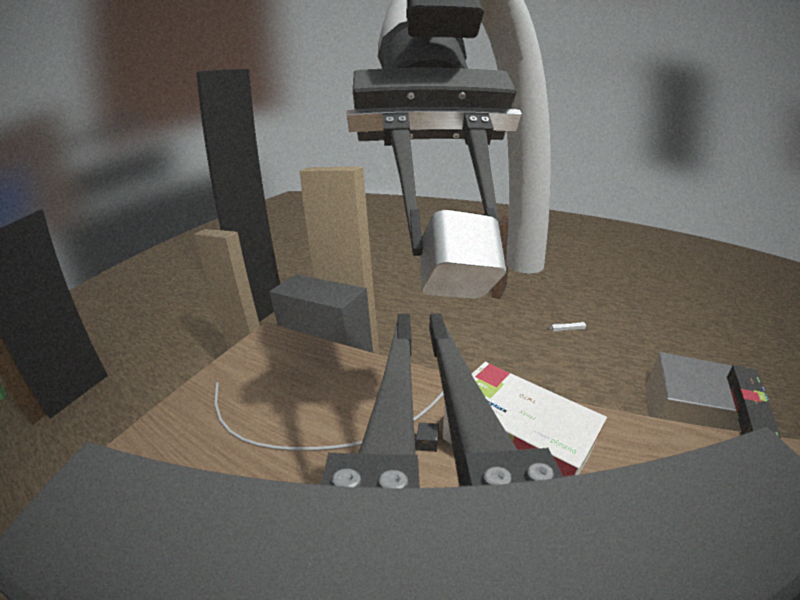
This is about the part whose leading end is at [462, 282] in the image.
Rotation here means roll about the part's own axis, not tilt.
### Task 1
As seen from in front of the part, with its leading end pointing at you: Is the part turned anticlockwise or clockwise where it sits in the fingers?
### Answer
clockwise
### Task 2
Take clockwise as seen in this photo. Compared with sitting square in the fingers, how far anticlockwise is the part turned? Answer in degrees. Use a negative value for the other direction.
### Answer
-11.6
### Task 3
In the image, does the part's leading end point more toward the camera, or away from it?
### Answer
toward
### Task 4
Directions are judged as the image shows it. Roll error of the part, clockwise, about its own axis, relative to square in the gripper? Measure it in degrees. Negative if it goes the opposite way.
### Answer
11.6
